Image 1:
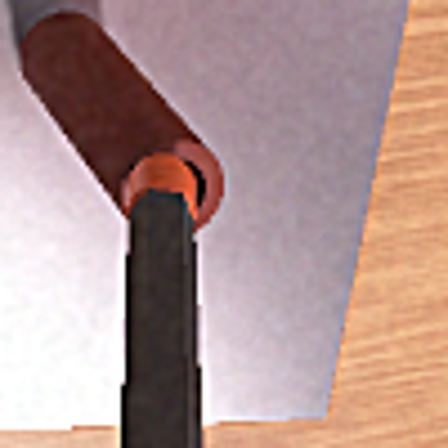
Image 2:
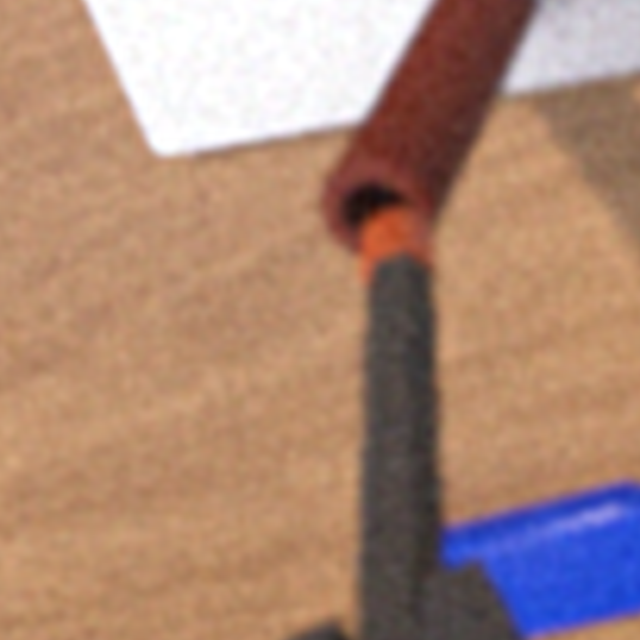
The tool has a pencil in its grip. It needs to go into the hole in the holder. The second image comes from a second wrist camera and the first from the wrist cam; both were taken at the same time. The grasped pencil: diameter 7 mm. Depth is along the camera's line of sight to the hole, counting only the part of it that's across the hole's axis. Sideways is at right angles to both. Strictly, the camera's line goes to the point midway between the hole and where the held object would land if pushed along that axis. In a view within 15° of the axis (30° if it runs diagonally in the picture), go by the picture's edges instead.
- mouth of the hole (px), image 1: [173, 191]
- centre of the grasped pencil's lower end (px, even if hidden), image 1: [161, 180]
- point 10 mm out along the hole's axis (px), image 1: [203, 229]
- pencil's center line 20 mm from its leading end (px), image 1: [161, 266]
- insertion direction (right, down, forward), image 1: [-0.29, -0.41, 0.86]
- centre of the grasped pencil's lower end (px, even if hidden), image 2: [399, 240]
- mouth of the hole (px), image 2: [376, 213]
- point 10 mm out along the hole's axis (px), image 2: [346, 271]
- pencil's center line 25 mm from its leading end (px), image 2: [400, 365]
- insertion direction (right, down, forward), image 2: [0.29, -0.56, 0.78]
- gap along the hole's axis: 2.0 mm
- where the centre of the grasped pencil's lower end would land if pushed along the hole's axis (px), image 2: [405, 228]
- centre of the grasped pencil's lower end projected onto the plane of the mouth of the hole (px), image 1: [155, 173]

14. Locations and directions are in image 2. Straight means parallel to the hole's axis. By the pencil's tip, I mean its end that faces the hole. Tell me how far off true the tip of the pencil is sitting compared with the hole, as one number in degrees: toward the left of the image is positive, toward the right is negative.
11°

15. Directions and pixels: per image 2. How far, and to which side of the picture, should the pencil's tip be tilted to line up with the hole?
11° to the right

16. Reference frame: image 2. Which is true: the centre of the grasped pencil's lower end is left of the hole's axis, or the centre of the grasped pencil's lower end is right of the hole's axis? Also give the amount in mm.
3.1 mm right

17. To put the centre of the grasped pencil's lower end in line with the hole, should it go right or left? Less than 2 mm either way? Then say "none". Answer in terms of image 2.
left

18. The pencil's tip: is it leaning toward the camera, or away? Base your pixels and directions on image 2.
away

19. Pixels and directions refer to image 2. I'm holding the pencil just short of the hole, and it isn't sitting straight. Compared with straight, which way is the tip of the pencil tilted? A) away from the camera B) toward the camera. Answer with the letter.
A

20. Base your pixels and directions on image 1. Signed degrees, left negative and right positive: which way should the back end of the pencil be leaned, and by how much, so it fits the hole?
+18°

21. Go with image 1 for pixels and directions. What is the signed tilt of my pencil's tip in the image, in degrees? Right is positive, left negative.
18°
